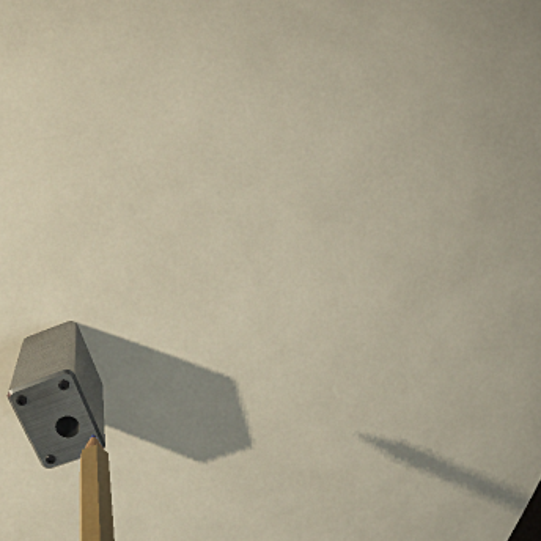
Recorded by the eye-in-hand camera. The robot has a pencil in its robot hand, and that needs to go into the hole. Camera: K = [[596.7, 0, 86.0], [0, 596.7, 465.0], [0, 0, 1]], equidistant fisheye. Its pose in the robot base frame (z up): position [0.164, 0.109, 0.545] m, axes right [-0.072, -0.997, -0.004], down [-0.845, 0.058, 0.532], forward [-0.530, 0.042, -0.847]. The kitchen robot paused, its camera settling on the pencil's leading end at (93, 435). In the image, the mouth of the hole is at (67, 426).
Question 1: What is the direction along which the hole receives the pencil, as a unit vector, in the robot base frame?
[0.00, 0.00, -1.00]
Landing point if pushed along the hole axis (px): (92, 386)
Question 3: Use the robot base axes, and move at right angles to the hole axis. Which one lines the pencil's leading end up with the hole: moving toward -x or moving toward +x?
-x
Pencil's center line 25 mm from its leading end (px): (94, 473)
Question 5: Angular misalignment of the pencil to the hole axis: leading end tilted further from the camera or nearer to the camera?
Further
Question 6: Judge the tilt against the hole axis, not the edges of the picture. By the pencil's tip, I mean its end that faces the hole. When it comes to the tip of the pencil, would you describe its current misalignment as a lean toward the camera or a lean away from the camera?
Away
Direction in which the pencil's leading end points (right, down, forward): [0.00, -0.51, 0.86]
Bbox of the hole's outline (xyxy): [55, 415, 80, 437]
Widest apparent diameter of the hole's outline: 25 px
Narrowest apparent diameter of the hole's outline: 22 px
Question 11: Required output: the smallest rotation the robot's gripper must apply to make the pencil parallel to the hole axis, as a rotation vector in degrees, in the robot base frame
[-1, -2, 0]
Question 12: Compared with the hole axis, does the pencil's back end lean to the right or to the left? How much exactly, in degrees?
0.4° right
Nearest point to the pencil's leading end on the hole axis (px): (64, 481)
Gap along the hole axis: 41 mm
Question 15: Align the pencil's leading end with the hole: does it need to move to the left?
Yes
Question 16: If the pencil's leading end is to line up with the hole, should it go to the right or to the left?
Left
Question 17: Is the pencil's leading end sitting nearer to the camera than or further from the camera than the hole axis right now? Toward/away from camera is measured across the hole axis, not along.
Nearer
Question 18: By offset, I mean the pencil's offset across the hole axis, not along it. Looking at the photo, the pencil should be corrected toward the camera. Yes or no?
No
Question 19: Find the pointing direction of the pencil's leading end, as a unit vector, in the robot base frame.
[-0.03, 0.01, -1.00]
